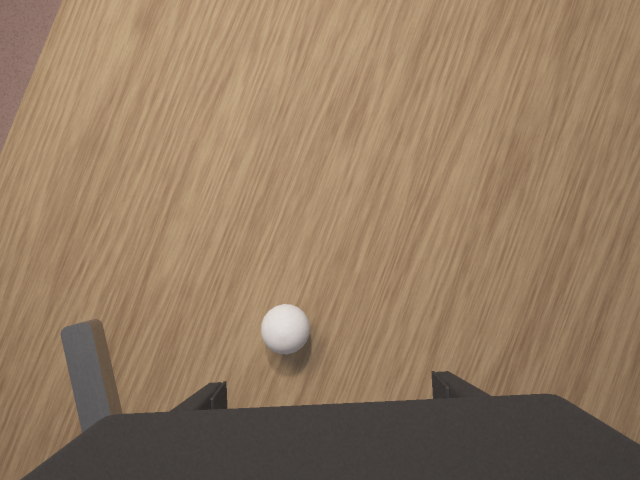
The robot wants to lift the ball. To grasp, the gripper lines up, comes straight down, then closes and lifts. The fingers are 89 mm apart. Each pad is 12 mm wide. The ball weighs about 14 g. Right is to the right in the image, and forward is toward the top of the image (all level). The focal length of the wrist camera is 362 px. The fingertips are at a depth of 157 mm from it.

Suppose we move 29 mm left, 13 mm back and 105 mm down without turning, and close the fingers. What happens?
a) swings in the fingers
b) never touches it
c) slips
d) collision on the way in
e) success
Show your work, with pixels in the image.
Open fingertips: (225, 354) and (348, 348)
Their height above the table: 22 mm
Way in: clear.
The fingers overlap it by 11 mm from their tips.
They meet a corner or a slope.
That's too steep for friction to hold.
Answer: c
